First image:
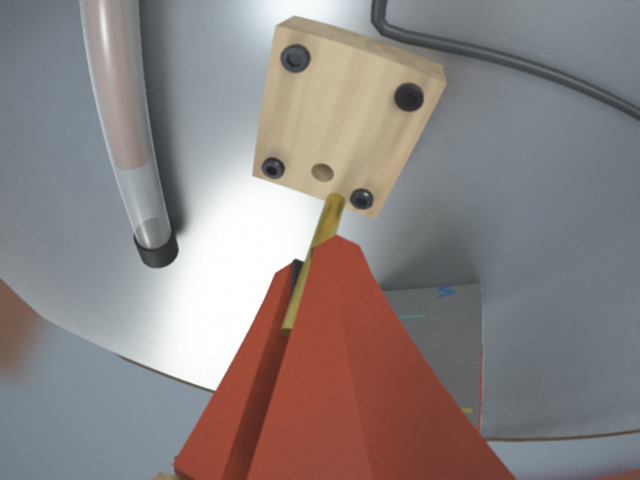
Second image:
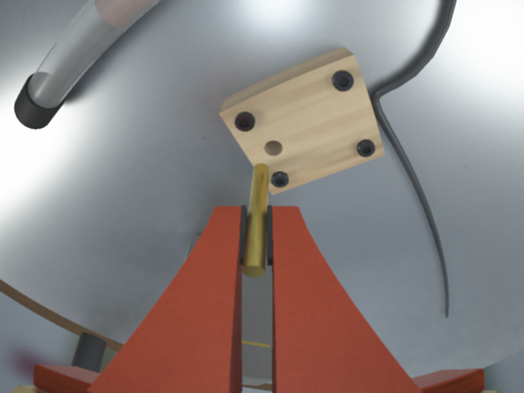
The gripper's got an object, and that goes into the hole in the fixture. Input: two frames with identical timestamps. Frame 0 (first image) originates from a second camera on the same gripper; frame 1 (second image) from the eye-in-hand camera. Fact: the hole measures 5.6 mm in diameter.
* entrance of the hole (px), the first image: (322, 172)
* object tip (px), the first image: (335, 200)
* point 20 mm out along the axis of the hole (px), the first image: (298, 232)
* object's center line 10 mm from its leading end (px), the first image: (327, 228)
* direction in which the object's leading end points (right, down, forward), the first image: [0.23, -0.74, 0.63]
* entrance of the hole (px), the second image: (273, 148)
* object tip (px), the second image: (261, 169)
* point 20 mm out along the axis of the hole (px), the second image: (272, 191)
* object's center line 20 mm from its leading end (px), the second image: (257, 214)
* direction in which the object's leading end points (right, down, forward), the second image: [0.04, -0.68, 0.73]
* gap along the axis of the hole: 0.000 m
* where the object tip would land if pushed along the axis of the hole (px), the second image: (261, 169)
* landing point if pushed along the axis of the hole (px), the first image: (336, 200)
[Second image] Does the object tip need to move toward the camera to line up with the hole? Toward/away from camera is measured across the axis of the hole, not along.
yes
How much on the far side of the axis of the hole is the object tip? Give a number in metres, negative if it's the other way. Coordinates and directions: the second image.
+0.008
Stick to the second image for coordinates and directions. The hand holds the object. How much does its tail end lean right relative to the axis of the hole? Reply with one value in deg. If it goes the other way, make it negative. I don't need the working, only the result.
0.0
